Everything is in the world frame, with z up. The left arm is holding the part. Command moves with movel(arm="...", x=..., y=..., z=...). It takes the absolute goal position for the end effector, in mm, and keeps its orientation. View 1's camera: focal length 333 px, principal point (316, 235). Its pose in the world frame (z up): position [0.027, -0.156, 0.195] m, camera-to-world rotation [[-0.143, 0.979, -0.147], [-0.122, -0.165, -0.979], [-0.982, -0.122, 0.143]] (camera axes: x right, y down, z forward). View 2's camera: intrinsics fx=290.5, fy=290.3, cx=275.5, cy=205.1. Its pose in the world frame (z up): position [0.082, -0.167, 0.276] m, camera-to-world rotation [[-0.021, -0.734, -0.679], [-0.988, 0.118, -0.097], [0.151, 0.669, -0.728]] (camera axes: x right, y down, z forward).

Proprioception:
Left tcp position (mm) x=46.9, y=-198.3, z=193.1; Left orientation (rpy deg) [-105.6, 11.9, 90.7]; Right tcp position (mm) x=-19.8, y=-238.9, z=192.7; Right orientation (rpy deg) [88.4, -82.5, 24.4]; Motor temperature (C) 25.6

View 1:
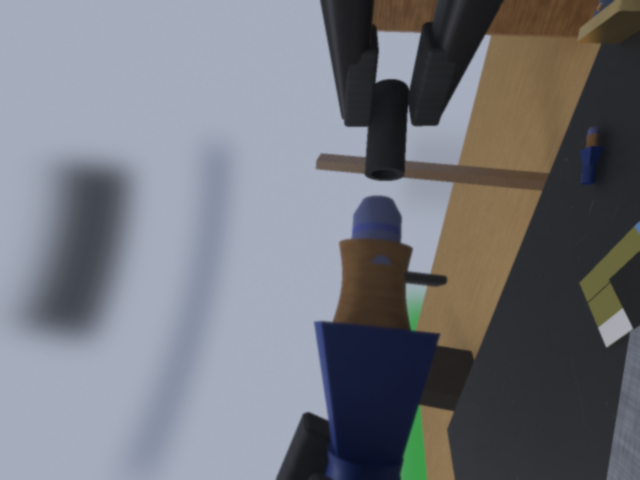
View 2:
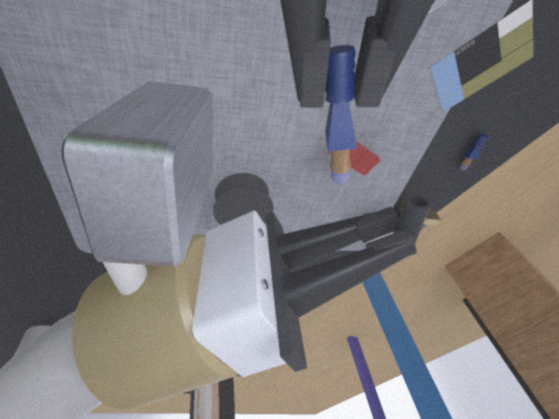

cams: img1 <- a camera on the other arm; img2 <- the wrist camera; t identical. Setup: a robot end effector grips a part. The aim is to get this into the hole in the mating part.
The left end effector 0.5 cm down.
movel(arm="left", x=46.9, y=-198.3, z=188.1)
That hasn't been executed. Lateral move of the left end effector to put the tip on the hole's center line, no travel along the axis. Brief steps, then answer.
Now at x=46.9, y=-198.3, z=193.1
Move by x=-0.2, y=-38.1, z=-2.8
x: 46.9 - 0.2 = 46.7
y: -198.3 - 38.1 = -236.4
z: 193.1 - 2.8 = 190.3
So: movel(arm="left", x=46.7, y=-236.4, z=190.3)
